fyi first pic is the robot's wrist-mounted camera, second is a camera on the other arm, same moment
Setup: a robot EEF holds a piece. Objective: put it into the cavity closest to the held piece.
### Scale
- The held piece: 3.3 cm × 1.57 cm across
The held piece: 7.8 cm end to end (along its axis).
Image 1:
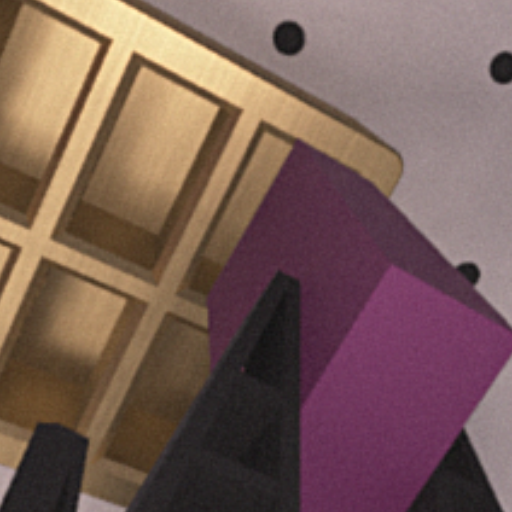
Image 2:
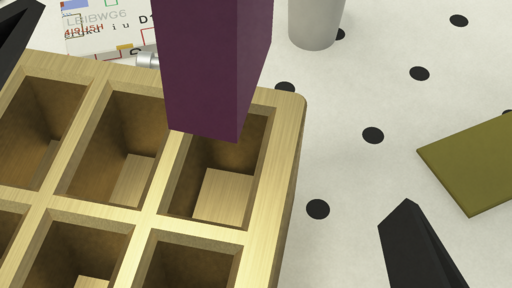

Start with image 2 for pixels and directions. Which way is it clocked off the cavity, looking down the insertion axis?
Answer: Clockwise
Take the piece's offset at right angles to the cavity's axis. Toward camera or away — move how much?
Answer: 5 mm toward the camera.
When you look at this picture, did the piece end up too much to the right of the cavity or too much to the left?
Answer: right
